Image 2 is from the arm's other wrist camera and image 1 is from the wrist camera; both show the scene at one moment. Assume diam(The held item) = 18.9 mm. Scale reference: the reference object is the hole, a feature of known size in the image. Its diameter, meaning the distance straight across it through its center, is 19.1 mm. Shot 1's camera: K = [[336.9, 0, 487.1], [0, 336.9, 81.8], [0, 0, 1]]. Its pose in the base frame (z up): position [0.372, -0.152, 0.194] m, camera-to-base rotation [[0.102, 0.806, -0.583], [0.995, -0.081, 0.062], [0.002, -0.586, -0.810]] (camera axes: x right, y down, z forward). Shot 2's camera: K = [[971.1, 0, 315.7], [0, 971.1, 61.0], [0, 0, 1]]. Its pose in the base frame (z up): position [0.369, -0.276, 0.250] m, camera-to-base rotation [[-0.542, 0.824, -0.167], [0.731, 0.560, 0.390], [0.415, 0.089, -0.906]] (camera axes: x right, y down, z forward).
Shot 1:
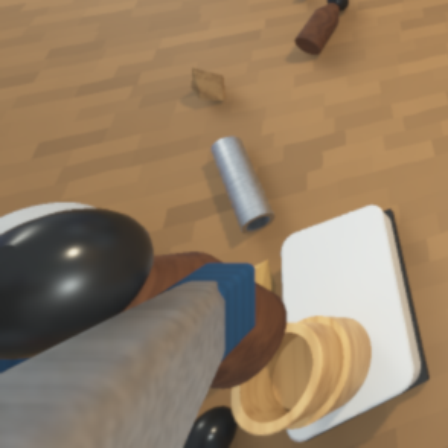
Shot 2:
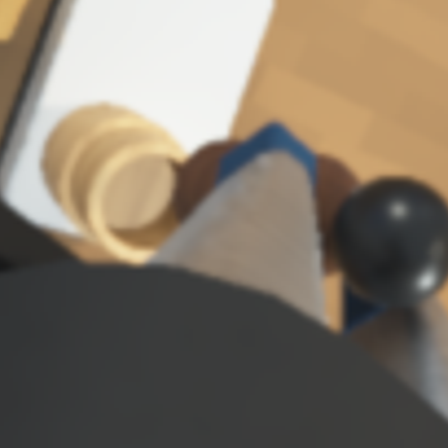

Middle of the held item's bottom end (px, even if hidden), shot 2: (220,191)
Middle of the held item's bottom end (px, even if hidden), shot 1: (244,335)
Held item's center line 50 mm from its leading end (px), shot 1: (68,278)
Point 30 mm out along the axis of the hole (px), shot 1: (203,392)
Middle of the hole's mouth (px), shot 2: (150,202)
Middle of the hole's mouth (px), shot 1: (276,374)
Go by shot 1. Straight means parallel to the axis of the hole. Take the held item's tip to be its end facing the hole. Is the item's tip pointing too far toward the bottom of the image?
Yes
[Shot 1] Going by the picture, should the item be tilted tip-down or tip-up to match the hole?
tip-up
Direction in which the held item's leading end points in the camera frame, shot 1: [-0.05, 0.69, 0.72]
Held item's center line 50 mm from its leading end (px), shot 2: (391,239)
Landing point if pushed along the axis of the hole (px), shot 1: (290,334)
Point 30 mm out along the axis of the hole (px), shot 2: (197,242)
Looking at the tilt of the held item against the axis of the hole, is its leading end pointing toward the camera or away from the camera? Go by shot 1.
Away
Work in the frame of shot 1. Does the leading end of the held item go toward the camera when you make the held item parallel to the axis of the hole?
Yes
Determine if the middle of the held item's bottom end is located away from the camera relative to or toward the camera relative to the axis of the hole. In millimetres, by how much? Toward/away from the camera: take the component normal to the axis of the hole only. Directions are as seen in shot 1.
Toward, 2 mm
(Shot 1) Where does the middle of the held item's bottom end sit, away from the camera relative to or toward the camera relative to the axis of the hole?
Toward
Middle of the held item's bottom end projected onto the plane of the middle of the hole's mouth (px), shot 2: (182,167)
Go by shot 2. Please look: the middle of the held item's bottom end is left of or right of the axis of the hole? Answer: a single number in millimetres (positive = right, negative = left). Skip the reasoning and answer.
+7
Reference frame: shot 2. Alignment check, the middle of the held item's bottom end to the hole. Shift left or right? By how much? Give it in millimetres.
Left, 7 mm
